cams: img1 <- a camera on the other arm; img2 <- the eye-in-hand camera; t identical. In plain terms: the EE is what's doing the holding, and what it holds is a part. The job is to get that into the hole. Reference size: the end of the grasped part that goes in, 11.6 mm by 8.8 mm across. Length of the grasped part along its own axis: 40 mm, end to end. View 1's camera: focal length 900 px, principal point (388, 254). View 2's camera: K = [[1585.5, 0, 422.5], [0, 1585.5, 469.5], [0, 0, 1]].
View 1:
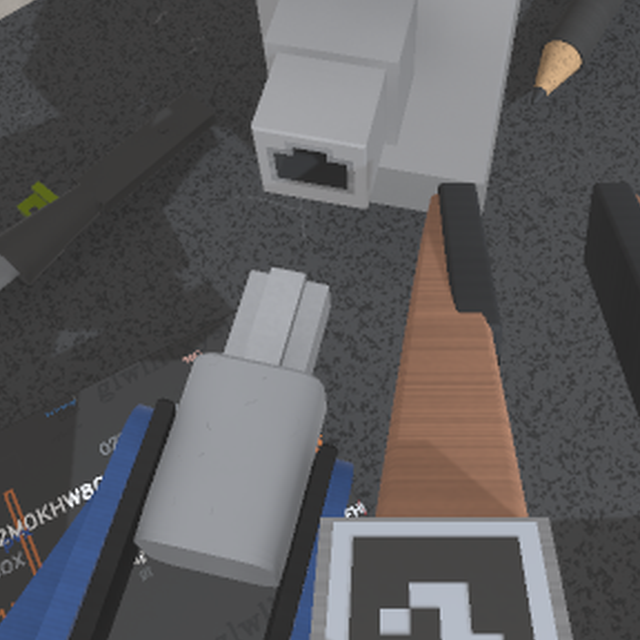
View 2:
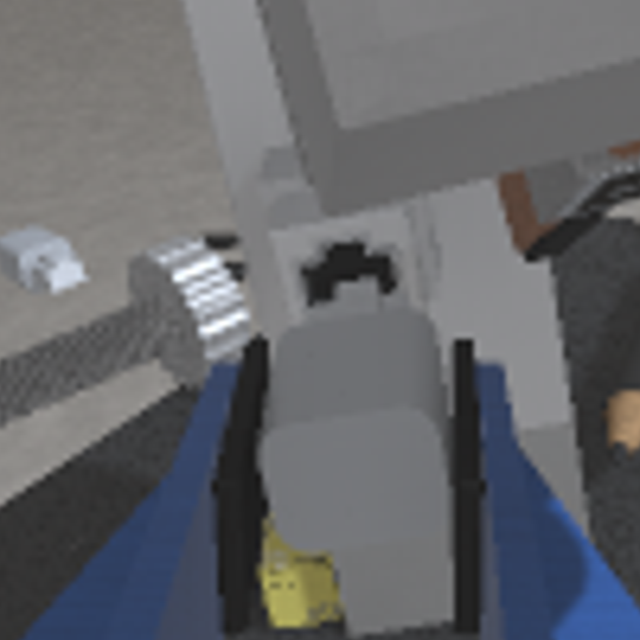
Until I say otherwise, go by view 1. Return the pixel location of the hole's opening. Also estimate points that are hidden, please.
(311, 171)
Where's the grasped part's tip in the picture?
(291, 287)
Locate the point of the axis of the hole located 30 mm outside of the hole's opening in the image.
(262, 334)
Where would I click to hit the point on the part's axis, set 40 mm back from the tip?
(208, 563)
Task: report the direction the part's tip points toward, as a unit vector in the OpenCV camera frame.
[0.21, -0.84, 0.49]
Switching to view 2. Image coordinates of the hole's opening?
(350, 283)
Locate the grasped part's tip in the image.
(365, 322)
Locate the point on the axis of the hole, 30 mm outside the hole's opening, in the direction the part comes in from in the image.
(344, 377)
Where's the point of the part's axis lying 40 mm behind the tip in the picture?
(356, 481)
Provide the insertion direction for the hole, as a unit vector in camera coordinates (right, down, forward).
[-0.02, -0.47, 0.88]
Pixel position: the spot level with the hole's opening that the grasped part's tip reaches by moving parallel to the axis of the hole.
(367, 254)
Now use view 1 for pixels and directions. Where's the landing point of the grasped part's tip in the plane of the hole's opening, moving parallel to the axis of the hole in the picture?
(328, 161)
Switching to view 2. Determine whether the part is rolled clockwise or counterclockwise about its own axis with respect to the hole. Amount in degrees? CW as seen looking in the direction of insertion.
clockwise, 0.6 deg
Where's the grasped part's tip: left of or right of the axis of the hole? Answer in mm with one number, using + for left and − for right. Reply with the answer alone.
-2.2
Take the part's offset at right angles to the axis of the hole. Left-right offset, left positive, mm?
-2.2 mm
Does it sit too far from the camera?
No.
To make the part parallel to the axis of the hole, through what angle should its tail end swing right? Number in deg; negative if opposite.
0.6
